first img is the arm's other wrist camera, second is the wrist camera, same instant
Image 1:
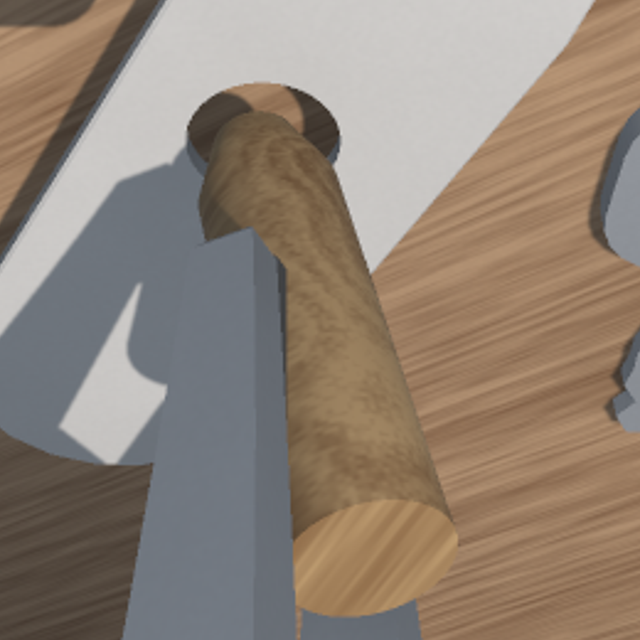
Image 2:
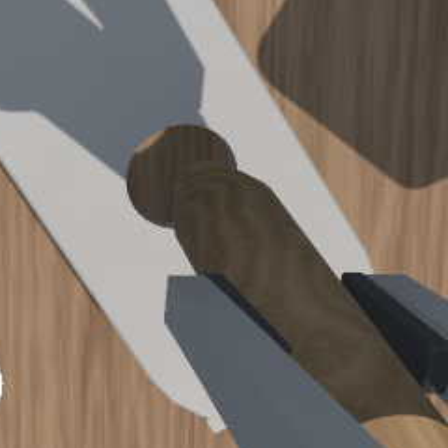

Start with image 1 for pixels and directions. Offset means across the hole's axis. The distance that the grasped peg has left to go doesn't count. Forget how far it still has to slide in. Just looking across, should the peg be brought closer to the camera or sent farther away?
farther away
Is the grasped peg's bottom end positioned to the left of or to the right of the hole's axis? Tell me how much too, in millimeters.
0.8 mm left
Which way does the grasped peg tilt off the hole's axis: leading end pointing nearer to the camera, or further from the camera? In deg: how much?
4 degrees further
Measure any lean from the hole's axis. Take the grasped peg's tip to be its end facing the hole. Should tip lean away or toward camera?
toward
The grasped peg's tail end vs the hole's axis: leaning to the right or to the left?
Right
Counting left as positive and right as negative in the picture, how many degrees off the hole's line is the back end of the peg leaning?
-11°
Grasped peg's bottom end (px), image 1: [254, 145]
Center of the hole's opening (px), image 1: [263, 142]
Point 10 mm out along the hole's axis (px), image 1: [261, 211]
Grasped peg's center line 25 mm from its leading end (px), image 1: [303, 320]
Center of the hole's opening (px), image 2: [181, 177]
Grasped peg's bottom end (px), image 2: [204, 185]
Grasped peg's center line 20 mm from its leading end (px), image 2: [261, 273]
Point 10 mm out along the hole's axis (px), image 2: [210, 203]
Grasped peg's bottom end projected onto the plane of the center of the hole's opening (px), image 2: [197, 178]
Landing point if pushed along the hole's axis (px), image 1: [255, 126]
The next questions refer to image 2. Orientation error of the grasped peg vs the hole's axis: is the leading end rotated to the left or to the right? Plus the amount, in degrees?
2 degrees right
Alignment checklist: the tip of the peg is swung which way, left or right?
right
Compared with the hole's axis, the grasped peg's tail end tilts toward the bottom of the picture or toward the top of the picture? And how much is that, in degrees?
11 degrees down
